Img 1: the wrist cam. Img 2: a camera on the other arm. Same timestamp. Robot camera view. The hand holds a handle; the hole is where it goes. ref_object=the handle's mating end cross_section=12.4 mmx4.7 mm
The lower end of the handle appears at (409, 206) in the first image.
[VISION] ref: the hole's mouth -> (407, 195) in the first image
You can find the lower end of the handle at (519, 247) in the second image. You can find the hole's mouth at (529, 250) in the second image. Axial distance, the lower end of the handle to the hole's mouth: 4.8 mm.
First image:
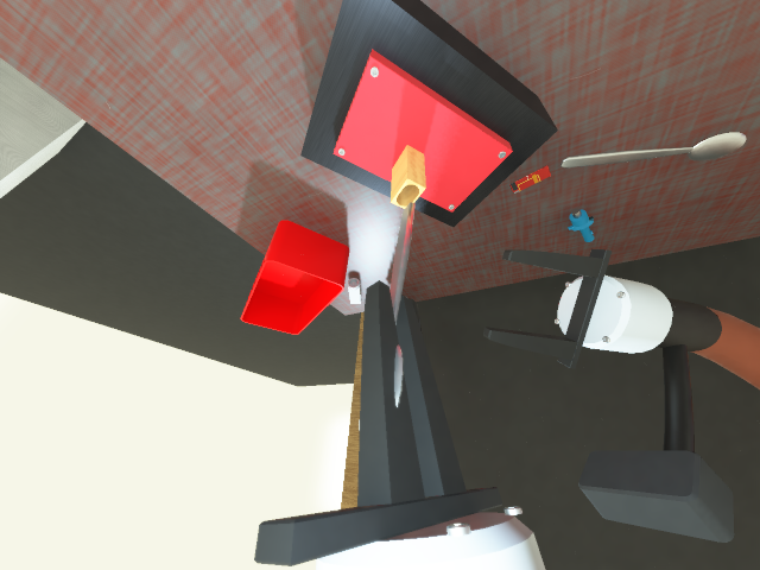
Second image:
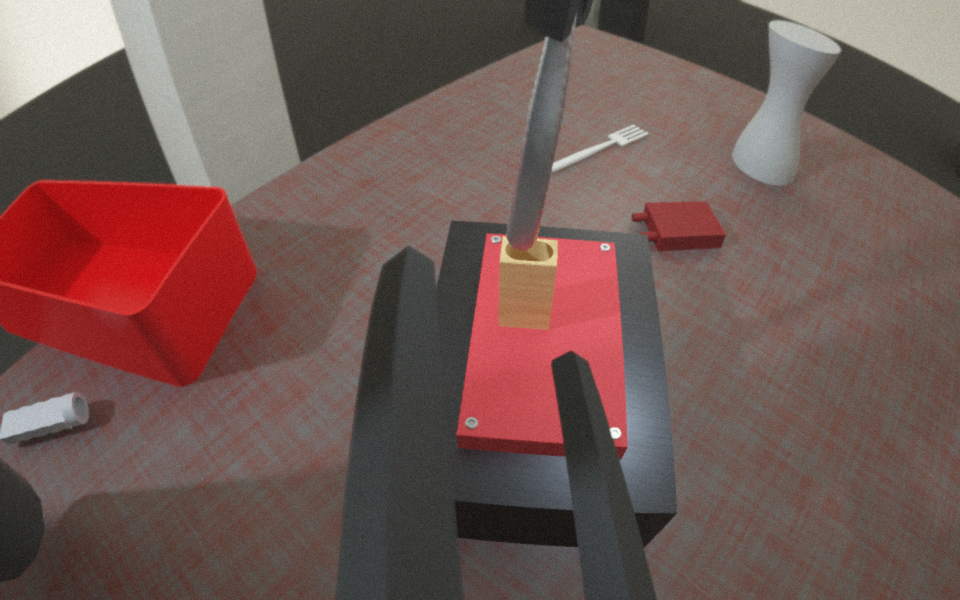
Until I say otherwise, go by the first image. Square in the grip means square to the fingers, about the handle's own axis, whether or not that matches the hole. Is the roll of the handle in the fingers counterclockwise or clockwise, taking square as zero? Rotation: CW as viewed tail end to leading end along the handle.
counterclockwise
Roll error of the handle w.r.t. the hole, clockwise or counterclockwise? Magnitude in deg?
clockwise, 3°
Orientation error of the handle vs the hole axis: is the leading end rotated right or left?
right
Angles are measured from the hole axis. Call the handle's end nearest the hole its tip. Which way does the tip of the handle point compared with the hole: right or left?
Right
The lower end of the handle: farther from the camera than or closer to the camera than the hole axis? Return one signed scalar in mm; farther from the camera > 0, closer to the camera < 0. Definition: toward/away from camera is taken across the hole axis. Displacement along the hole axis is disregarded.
5.5
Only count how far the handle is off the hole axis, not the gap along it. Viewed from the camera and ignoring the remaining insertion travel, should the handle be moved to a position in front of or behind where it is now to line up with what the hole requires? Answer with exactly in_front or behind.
in_front
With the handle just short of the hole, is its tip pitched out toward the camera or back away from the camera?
Back away from the camera
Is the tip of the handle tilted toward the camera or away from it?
away
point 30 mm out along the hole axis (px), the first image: (407, 225)
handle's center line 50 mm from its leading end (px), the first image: (402, 249)
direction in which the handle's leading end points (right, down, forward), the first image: [0.15, -0.72, 0.68]
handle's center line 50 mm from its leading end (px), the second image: (542, 132)
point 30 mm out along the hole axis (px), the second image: (533, 192)
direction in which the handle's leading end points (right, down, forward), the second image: [-0.12, 0.76, 0.63]
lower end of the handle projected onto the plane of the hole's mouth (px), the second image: (519, 256)
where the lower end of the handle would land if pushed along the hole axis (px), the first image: (409, 201)
